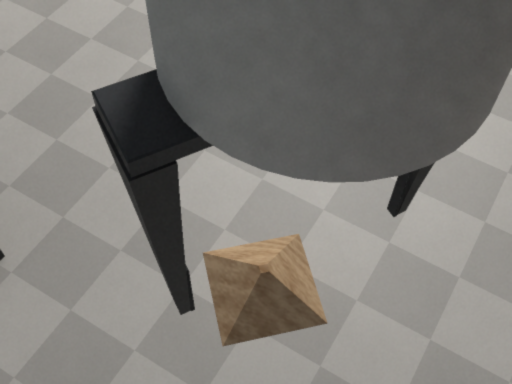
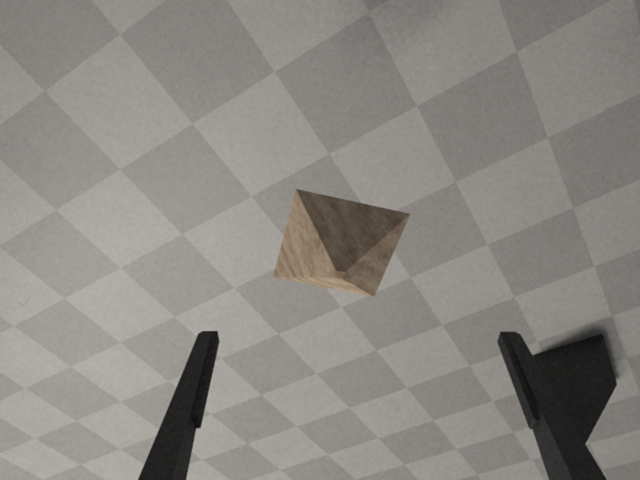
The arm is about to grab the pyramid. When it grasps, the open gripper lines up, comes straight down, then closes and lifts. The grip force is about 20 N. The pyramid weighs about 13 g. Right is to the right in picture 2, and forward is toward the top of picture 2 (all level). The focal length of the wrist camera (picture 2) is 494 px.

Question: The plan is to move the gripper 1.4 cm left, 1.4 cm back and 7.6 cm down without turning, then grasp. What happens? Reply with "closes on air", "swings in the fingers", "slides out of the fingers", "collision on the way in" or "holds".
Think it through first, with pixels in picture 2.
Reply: Open fingertips: (220, 229) and (413, 230)
Their height above the table: 0.8 cm
Way in: clear.
The fingers overlap it by 0.5 cm from their tips.
They meet a corner or a slope.
That's too steep for friction to hold.
Answer: slides out of the fingers
